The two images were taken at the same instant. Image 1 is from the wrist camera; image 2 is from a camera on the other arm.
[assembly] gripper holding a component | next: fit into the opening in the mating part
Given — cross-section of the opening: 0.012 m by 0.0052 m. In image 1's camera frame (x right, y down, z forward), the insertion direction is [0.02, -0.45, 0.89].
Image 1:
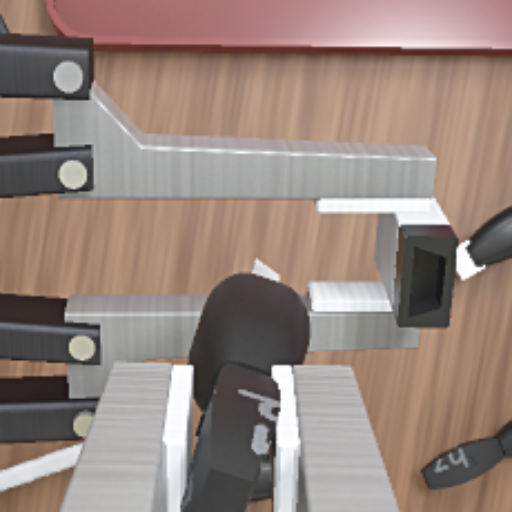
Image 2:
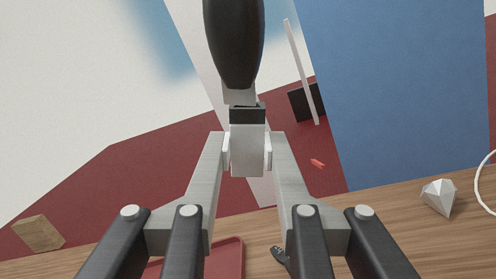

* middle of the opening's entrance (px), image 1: [427, 283]
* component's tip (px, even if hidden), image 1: [258, 294]
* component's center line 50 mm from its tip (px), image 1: [235, 422]
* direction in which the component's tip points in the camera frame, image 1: [0.09, -0.39, 0.92]
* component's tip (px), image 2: [241, 102]
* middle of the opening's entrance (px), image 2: [247, 105]
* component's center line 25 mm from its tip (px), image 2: [234, 17]
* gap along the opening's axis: 11.2 mm
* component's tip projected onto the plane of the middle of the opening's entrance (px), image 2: [242, 134]
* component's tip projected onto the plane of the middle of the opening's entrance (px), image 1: [257, 270]
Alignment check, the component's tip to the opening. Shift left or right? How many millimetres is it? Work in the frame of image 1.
right, 25.5 mm
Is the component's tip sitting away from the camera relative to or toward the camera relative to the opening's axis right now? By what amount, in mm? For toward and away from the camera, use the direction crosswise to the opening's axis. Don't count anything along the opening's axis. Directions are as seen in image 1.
toward, 9.5 mm
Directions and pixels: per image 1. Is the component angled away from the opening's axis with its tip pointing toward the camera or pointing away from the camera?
away
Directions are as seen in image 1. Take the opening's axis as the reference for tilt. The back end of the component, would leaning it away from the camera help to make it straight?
Yes
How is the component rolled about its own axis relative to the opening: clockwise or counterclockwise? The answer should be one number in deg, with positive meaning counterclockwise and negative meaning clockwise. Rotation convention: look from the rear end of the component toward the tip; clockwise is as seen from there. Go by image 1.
-16
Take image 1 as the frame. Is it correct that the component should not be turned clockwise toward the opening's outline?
Yes
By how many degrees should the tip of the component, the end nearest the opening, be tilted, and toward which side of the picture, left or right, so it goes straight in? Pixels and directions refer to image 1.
3° to the left
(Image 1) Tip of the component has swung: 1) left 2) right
2
